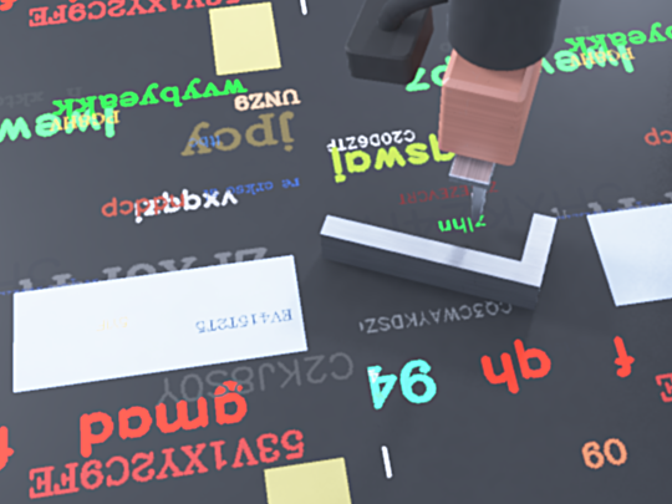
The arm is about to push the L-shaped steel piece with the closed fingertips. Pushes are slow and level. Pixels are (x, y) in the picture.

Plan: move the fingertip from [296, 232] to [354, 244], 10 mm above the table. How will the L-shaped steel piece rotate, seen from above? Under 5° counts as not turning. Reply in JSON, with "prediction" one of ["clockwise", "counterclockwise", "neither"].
{"prediction": "neither"}
